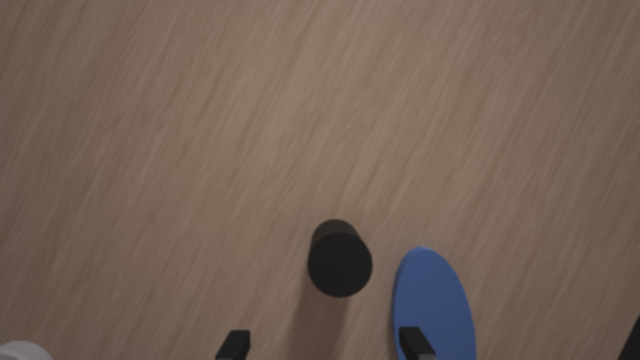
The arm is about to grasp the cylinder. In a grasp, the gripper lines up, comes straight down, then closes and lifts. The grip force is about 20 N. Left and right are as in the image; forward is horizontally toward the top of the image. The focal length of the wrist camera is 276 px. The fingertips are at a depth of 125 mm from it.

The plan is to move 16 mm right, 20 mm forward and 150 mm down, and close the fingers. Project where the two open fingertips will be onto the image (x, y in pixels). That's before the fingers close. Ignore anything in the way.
[304, 232] and [371, 230]

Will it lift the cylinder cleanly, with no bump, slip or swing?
No.

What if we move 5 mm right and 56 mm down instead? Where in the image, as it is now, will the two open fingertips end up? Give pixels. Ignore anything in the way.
[279, 289] and [381, 287]

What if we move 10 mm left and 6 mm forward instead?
[229, 326] and [376, 323]
